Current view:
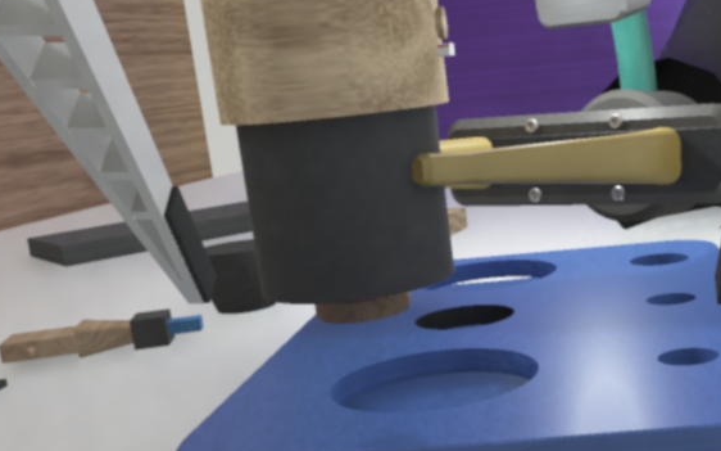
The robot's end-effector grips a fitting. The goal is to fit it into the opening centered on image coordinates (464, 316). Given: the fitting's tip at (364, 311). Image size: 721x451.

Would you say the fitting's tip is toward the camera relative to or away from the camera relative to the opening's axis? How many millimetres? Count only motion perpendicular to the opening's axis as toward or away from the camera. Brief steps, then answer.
Leading end at (364, 311), opening at (464, 316)
Gap along the axis ≈ 0.2 mm
Pushed straight in, it lands at (364, 312)
Its miss has a component of 17.0 px away from the camera
Scale that way ≈ 0.85 px/mm
Offset = 17.0 / 0.85 = 20.0 mm
Answer: away, 20.0 mm
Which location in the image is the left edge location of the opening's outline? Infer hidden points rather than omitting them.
(414, 323)
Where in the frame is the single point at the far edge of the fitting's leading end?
(364, 302)
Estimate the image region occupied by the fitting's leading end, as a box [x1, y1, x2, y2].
[319, 301, 408, 323]
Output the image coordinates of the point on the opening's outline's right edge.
(514, 310)
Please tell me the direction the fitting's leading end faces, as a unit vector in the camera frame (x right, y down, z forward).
[0.09, 0.97, 0.22]
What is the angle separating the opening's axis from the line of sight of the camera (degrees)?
77°
